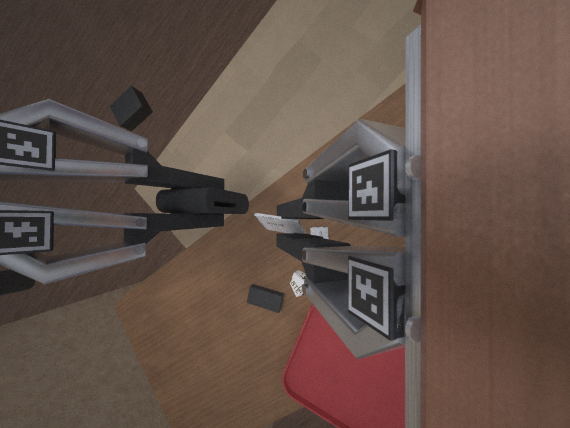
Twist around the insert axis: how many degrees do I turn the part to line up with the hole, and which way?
26°, counterclockwise
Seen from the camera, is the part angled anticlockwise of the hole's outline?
No
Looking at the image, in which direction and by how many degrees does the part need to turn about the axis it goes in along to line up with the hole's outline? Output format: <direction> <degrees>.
counterclockwise 26
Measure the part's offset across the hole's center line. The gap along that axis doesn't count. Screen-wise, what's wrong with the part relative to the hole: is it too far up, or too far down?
It's too far down on the screen.
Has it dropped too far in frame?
Yes
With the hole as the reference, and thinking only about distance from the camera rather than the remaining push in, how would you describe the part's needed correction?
Closer to the camera
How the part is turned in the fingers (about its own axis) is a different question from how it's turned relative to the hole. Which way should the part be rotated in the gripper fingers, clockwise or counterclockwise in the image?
Counterclockwise
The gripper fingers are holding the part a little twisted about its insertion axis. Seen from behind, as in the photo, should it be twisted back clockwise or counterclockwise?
Counterclockwise
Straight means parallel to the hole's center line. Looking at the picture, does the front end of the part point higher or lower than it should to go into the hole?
higher
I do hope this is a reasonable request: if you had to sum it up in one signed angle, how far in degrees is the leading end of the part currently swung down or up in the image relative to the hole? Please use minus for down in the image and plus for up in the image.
+7°
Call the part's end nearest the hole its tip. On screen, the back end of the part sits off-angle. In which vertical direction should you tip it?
Up
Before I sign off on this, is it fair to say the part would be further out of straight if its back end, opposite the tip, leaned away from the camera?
No
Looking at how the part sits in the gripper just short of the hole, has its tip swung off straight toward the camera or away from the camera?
Its tip has swung 4° away from the camera.
